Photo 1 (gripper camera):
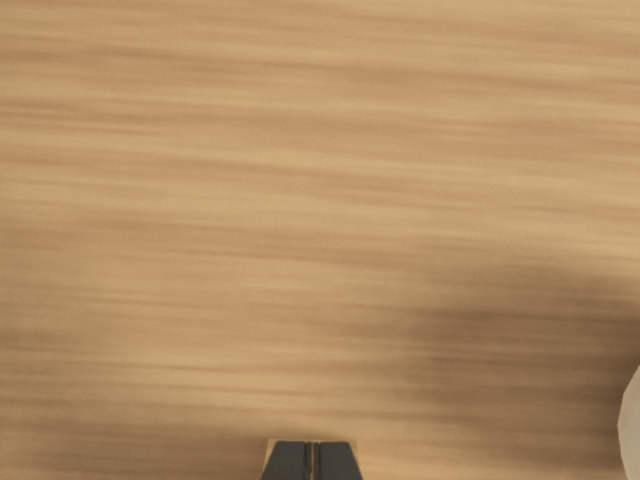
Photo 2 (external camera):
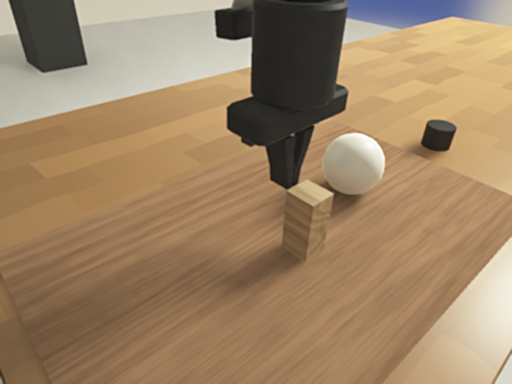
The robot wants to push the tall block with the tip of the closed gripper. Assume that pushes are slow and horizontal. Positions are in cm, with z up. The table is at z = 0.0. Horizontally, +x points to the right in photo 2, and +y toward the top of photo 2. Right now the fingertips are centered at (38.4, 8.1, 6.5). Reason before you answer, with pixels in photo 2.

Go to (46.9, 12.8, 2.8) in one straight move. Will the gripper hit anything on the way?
Path of the gripper's tip: (283, 181) to (352, 188)
Height above the table: 6.5 cm to 2.8 cm
After 1.9 cm, a finger hits the tall block at (302, 184).
Answer: Yes.
